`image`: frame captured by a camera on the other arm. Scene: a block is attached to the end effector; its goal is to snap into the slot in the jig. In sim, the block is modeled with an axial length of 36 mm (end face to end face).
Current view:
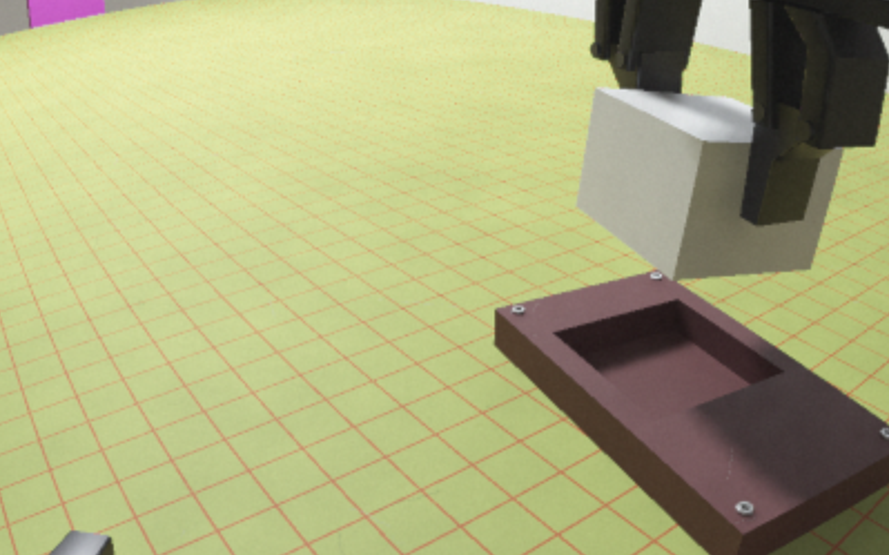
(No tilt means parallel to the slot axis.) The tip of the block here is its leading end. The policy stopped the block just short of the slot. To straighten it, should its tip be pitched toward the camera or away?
Its tip should be pitched away from the camera.

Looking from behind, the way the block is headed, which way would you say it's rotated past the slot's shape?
Clockwise.

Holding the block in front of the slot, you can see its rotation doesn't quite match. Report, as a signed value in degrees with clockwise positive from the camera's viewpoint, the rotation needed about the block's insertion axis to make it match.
-5 degrees

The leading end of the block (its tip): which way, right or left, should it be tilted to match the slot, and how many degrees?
Right, 5°

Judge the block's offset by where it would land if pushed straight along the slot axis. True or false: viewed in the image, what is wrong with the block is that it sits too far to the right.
True

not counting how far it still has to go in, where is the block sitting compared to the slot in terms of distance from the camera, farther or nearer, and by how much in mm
farther, 5.8 mm

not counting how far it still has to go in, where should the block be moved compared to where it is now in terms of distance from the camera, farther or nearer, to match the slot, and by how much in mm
nearer, 5.8 mm

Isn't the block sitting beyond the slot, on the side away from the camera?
Yes
